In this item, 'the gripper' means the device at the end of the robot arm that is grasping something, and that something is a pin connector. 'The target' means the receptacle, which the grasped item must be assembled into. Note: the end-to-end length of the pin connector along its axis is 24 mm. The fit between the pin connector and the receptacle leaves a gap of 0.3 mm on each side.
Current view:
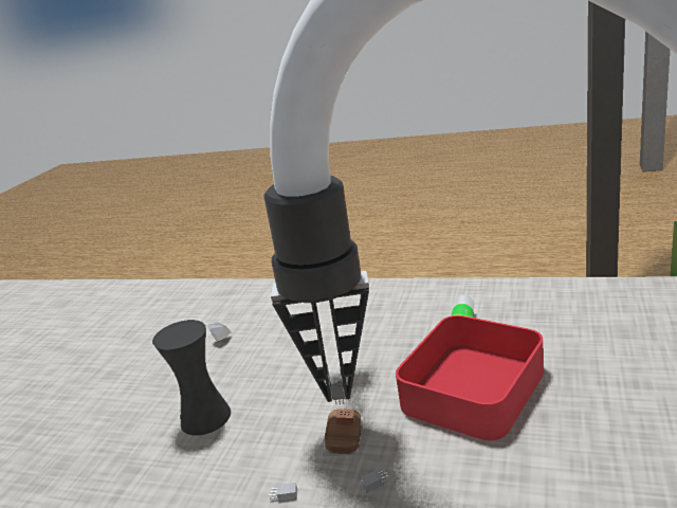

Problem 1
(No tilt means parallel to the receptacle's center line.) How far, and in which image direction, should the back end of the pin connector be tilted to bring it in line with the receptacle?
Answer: 6° to the right
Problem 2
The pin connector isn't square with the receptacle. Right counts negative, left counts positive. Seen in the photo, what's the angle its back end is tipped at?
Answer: 6°
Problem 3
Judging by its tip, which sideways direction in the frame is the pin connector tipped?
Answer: Right
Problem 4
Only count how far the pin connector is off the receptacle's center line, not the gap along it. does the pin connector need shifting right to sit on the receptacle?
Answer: yes
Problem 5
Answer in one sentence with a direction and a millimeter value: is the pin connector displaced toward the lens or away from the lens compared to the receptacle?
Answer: It is displaced 6.5 mm away from the lens.
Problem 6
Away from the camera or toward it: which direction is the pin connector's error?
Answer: Away from the camera.
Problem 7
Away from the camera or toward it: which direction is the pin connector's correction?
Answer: Toward the camera.
